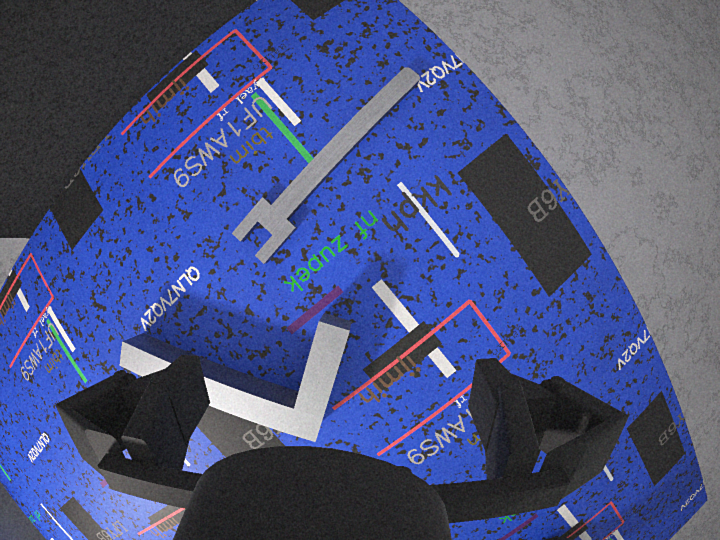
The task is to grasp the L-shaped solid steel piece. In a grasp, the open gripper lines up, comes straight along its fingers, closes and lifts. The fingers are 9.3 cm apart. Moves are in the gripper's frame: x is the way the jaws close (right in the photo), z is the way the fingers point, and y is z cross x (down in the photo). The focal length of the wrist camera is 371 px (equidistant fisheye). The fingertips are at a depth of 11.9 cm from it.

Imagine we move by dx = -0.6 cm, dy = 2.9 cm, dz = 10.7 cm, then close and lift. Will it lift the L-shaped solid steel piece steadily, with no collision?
No.

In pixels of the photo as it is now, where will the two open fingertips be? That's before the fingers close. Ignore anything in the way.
[266, 321] and [412, 322]

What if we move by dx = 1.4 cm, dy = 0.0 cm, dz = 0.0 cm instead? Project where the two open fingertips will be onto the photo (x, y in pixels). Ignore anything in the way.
[241, 383] and [509, 381]

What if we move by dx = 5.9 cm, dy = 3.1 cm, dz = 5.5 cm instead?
[369, 371] and [541, 363]

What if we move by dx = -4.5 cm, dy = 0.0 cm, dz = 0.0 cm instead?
[108, 369] and [340, 387]

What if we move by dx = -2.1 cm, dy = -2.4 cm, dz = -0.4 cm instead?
[134, 323] and [417, 330]

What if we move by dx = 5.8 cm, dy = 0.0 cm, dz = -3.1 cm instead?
[369, 456] and [652, 418]

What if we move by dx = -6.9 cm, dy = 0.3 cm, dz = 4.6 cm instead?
[123, 323] and [292, 331]

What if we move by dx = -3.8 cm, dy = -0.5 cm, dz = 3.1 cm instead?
[153, 326] and [360, 332]

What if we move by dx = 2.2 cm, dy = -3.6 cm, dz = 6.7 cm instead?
[291, 236] and [487, 236]
